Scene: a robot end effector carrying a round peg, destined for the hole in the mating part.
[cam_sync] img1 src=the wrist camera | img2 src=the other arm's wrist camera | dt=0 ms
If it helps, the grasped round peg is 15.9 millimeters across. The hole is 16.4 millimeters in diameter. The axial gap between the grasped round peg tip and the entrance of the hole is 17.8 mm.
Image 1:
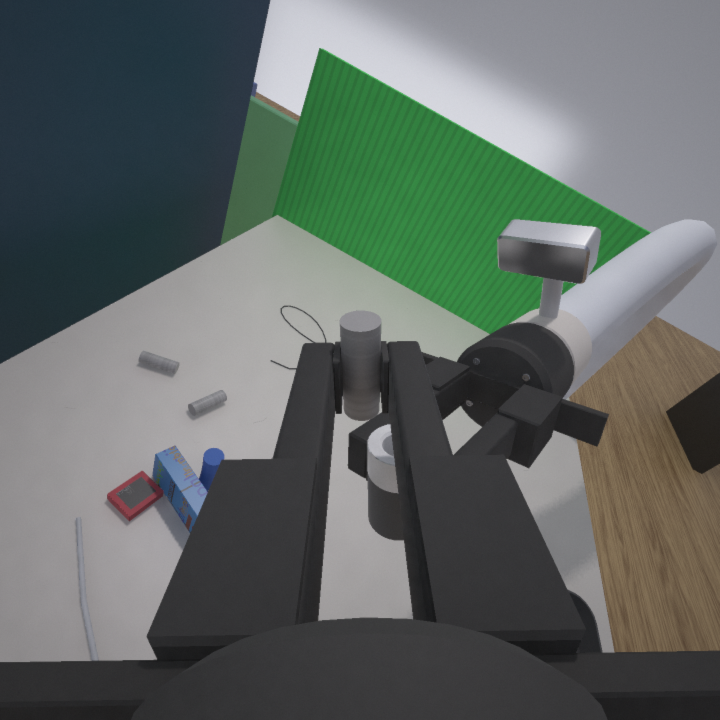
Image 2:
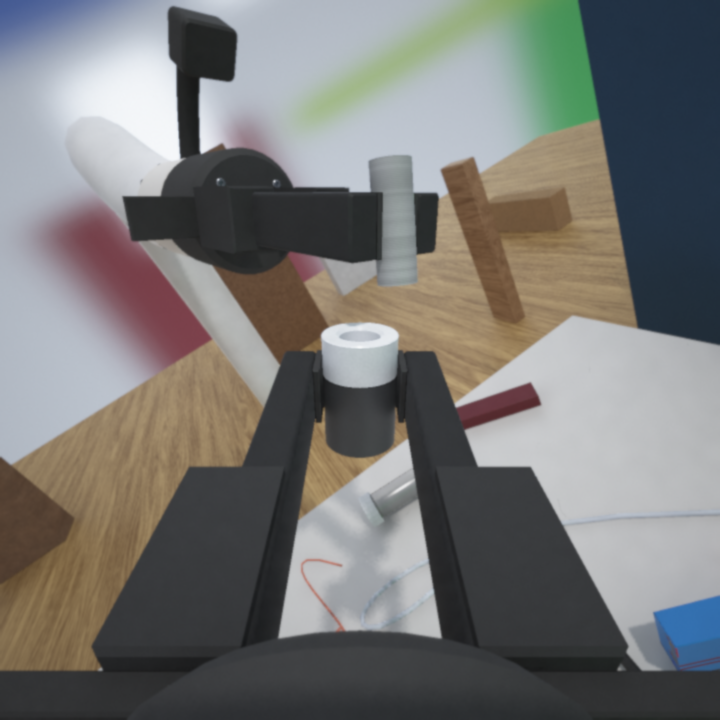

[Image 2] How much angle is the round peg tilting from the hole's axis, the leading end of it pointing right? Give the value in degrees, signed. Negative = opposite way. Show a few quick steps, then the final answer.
Leading end at (397, 283)
30 mm back along its center line: (392, 202)
If it were straight, that would be at (400, 202)
The difference has a component of 7.5 px left
At about 2.71 px/mm, that's 7.5 / 2.71 = 2.8 mm
Its back end leans asin(2.8 / 30) = 5° that way, so its leading end points right
=> +5
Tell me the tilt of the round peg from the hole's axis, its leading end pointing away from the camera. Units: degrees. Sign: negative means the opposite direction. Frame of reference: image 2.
-5
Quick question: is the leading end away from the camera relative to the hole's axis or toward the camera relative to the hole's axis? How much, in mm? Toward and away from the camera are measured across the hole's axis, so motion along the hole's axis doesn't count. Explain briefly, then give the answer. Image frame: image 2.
Image 2: leading end at (397, 283), hole at (360, 333)
Image 1: leading end at (361, 408), hole at (400, 442)
Let g be the gap along the axis, d the offset away from image 2's camera, and s the offset to the right in image 2
s ≈ 14.4 mm
In image 2 it looks 19.8 mm out along the axis: 0.95 g + 0.32 d - 0.02 s = 19.8
In image 1 it looks 14.0 mm out along the axis: 0.77 g - 0.51 d + 0.38 s = 14.0
Solving: g = 17.8 mm, d = 10.1 mm
=> away, 10.1 mm
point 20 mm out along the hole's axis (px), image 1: (401, 406)
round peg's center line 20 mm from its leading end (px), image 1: (361, 372)
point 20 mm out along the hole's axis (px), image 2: (360, 282)
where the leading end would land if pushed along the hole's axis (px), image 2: (396, 326)
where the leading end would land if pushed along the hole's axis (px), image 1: (362, 439)
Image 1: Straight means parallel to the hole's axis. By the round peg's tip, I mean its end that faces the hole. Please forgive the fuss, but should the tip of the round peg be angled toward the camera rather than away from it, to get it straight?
Yes
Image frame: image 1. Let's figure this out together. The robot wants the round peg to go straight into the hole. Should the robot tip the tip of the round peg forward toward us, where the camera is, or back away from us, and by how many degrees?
Forward toward us, 7 degrees.
